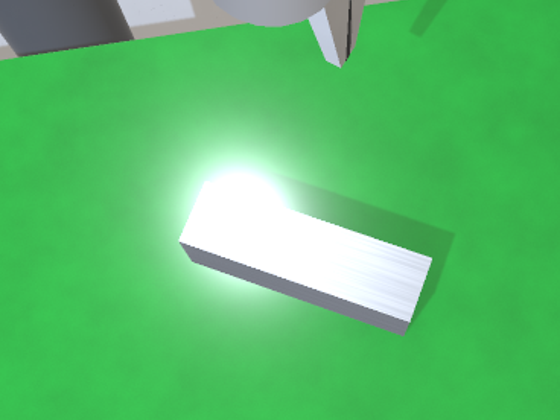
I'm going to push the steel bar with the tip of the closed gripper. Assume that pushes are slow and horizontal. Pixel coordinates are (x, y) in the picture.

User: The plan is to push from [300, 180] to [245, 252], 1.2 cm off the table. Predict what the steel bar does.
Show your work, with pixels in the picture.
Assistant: In the picture, it goes mostly down.
The center of mass is at [306, 260].
The push's line passes left of the center of mass.
Pushing down, left of the center of mass, turns it counterclockwise.
Answer: It slides, and turns counterclockwise by about 30° (seen from above).
